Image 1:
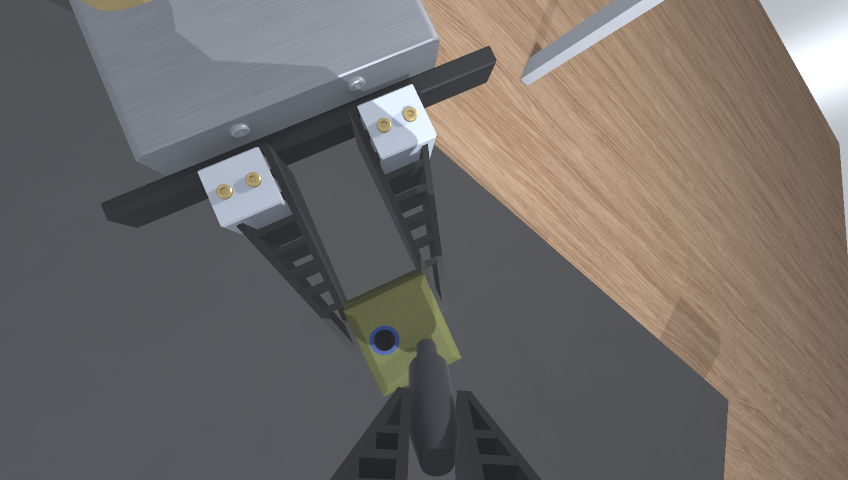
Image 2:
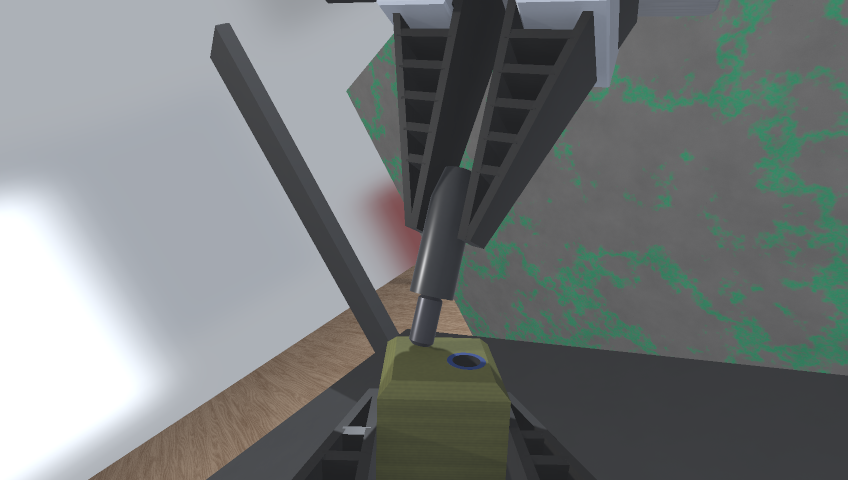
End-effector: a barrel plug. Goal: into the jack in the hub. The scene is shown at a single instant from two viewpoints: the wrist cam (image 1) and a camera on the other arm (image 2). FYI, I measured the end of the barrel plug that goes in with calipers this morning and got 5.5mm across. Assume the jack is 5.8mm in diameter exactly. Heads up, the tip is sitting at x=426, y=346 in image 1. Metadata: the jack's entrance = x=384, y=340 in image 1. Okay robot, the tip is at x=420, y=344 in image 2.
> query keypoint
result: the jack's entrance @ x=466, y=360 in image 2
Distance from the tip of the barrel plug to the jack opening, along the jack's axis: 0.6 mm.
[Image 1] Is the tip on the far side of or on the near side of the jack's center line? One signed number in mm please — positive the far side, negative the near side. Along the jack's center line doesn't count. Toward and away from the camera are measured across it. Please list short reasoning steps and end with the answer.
Image 1: tip at x=426, y=346, jack at x=384, y=340
Image 2: tip at x=420, y=344, jack at x=466, y=360
Let g be the gap along the axis, d the offset away from image 1's camera, and s the offset to the right in image 1
s ≈ 9.9 mm
In image 1 it looks 3.8 mm out along the axis: 0.26 g + 0.95 d - 0.16 s = 3.8
In image 2 it looks 2.6 mm out along the axis: 0.91 g + 0.41 d - 0.02 s = 2.6
Solving: g = 0.6 mm, d = 5.5 mm
Final answer: 5.5
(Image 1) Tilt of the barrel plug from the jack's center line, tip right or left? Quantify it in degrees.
Right, 10 degrees
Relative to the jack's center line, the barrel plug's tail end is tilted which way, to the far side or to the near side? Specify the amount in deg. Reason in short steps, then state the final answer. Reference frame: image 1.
Tip at x=426, y=346
30 mm back along its center line: x=433, y=425
If it were straight, that would be at x=447, y=386
The difference has a component of 32.9 px to the far side
At about 4.83 px/mm, that's 32.9 / 4.83 = 6.8 mm
Its tail end leans asin(6.8 / 30) = 13° that way, so its tip points to the near side
Final answer: Far side, 13 degrees
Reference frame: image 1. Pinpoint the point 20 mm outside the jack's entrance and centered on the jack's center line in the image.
x=388, y=363
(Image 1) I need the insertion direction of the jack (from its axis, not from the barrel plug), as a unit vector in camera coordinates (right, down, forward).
[-0.14, -0.02, 0.99]
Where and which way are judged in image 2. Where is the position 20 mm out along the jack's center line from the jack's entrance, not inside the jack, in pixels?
x=471, y=265
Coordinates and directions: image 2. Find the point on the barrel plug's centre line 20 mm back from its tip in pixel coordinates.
x=440, y=255
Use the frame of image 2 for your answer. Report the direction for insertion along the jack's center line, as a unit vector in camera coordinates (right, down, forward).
[-0.03, 0.99, 0.15]
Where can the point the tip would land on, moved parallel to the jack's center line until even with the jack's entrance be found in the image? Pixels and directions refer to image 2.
x=420, y=347
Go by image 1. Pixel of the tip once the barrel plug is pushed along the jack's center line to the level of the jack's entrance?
x=425, y=345
